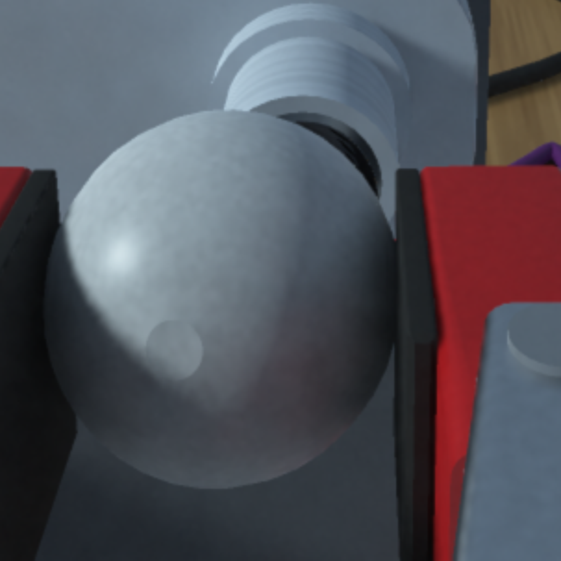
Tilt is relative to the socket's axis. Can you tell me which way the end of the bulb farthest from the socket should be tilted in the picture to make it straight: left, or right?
Right
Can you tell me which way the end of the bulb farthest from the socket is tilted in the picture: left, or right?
Left
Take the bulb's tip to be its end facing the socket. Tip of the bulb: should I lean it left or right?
Left.
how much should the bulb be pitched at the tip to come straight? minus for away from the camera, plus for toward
+18°
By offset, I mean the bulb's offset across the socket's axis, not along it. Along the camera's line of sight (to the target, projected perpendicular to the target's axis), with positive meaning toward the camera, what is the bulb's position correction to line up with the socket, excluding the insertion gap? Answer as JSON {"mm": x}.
{"mm": -4}
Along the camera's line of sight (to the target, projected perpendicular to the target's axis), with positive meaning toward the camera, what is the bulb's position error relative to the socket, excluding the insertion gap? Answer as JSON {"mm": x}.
{"mm": 4}
